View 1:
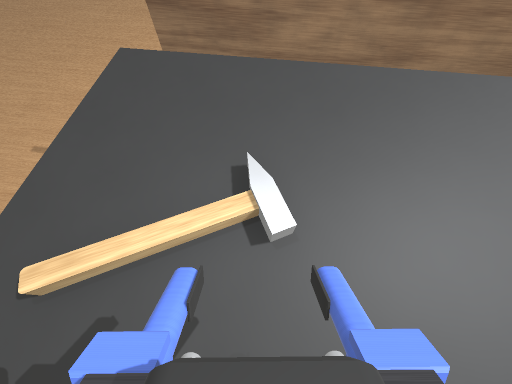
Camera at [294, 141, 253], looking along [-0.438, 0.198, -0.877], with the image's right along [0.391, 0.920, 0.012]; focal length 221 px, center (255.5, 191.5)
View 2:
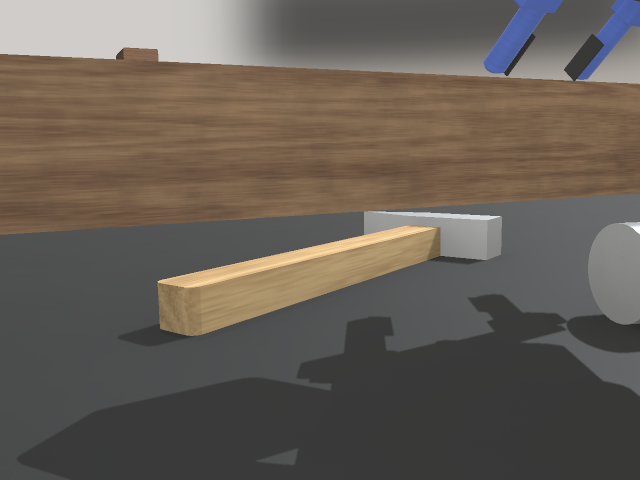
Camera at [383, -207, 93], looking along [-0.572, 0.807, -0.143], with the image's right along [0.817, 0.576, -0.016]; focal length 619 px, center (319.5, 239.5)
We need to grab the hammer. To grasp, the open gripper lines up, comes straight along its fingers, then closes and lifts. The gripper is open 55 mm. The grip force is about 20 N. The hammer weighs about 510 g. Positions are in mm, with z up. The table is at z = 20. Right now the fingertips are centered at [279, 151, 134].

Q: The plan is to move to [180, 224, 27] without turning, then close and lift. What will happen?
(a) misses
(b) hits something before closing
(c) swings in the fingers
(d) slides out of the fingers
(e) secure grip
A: b

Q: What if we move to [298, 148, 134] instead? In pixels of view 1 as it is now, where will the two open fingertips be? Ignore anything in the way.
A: [209, 316] and [326, 315]

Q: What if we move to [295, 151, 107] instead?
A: [220, 308] and [314, 307]

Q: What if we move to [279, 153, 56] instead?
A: [225, 287] and [291, 286]

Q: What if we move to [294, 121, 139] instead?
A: [146, 332] and [272, 331]

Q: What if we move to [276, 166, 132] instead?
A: [230, 257] and [332, 257]

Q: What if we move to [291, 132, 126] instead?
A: [177, 315] and [287, 314]

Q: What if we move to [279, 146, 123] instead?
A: [199, 280] and [299, 279]

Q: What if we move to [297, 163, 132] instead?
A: [239, 299] and [350, 299]
